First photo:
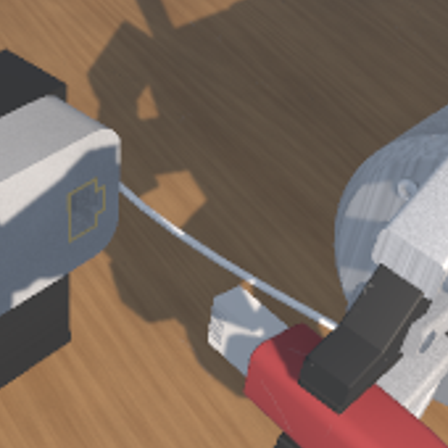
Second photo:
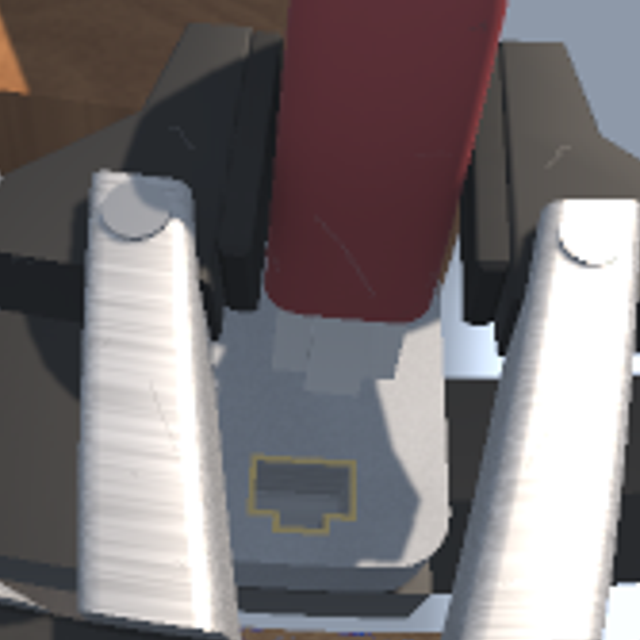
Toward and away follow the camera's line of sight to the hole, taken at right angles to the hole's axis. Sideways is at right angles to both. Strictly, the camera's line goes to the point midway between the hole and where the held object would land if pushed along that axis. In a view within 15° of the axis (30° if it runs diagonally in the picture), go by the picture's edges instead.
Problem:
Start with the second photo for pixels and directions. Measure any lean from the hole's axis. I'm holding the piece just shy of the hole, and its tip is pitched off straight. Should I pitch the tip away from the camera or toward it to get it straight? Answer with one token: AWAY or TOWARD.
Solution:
AWAY
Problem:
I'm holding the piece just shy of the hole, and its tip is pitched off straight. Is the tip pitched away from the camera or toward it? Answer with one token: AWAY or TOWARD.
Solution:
TOWARD
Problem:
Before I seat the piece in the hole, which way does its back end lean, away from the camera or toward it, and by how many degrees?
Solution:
Away from the camera, by 8.7 degrees.
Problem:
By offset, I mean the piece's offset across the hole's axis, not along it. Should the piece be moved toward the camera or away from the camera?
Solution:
toward the camera
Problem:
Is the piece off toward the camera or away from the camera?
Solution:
away from the camera
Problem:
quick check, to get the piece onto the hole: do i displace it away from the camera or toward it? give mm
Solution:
toward the camera, 2.1 mm
